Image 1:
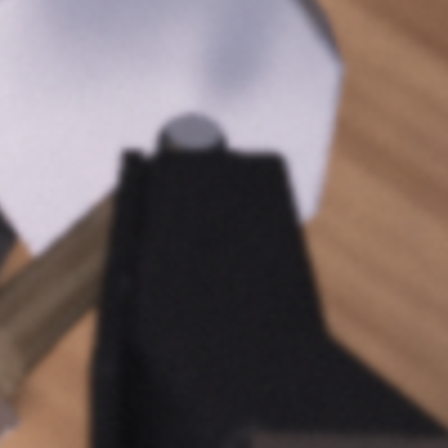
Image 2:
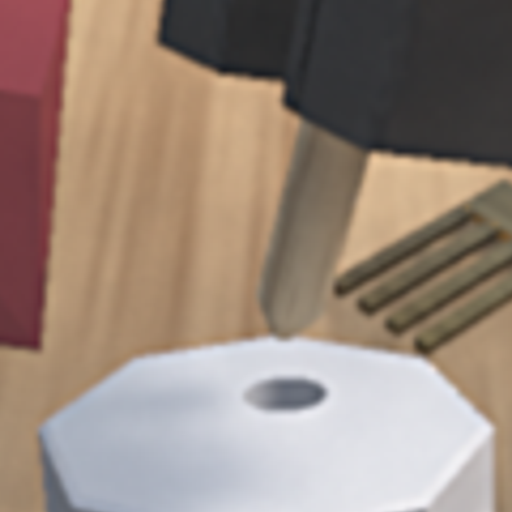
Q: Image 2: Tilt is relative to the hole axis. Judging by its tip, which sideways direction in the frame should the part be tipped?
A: Right

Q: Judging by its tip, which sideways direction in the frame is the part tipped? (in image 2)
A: Left

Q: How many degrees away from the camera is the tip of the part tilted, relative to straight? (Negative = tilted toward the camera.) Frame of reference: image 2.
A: 14.0°

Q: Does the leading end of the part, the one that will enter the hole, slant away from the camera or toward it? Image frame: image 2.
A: away
